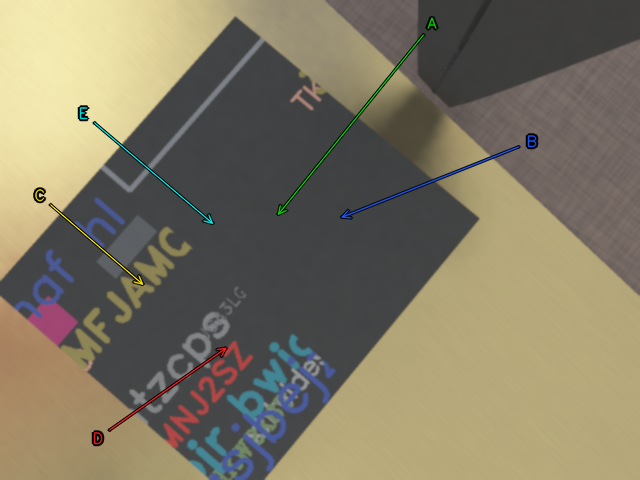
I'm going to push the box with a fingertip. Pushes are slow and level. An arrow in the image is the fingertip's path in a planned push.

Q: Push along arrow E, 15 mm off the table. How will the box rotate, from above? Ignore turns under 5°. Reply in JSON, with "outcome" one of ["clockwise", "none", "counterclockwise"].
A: {"outcome": "none"}
